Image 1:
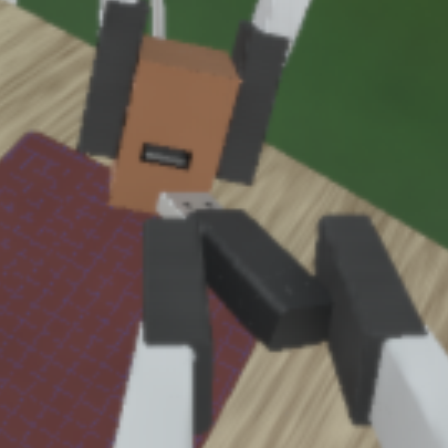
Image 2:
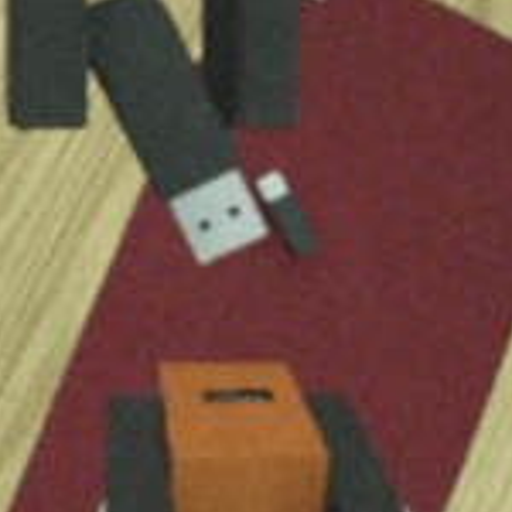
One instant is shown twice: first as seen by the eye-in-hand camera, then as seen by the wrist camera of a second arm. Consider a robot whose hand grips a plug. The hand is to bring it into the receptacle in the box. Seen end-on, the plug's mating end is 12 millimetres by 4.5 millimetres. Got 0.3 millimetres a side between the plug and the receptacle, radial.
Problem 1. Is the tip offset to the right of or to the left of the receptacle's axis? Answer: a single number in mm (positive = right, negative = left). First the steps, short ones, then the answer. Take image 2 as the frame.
Tip at (233, 246), receptacle at (238, 395)
Gap along the axis ≈ 27.3 mm
Pushed straight in, it lands at (226, 398)
Its miss has a component of 12.0 px left
Scale that way ≈ 5.65 px/mm
Offset = 12.0 / 5.65 = 2.1 mm
Answer: -2.1
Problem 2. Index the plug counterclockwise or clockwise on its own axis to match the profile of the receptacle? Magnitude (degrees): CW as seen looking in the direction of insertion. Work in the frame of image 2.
Counterclockwise, 2 degrees
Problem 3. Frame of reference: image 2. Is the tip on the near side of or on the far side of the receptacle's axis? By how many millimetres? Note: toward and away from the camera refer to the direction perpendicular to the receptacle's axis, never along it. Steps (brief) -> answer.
Image 2: tip at (233, 246), receptacle at (238, 395)
Image 1: tip at (181, 200), receptacle at (166, 156)
Let g be the gap along the axis, d the offset away from image 2's camera, and s the offset to the right in image 2
s ≈ -2.1 mm
In image 2 it looks 24.4 mm out along the axis: 0.91 g + 0.41 d = 24.4
In image 1 it looks 9.6 mm out along the axis: 0.36 g + 0.84 d - 0.41 s = 9.6
Solving: g = 27.4 mm, d = -1.3 mm
Answer: Near side, 1.3 mm
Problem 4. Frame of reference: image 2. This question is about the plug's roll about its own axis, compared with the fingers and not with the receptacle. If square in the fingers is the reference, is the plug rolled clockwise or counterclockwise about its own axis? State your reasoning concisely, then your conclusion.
Across its tip, its midline runs from (200, 262) to (265, 231)
Square in the fingers, that would run from (202, 264) to (263, 230)
So it's rolled about 17° clockwise
Answer: Clockwise
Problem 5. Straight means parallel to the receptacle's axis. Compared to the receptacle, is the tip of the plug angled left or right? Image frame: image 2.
Right.
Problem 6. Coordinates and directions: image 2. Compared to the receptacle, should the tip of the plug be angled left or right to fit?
Left.
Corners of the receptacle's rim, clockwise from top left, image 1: (142, 141), (193, 151), (189, 170), (138, 161)
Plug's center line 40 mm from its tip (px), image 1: (288, 310)
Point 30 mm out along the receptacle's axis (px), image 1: (170, 208)
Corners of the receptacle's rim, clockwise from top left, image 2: (201, 390), (271, 389), (275, 401), (204, 402)
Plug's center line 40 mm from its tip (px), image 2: (122, 26)
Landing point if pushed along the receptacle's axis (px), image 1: (176, 154)
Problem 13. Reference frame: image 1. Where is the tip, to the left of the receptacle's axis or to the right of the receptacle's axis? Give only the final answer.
Right
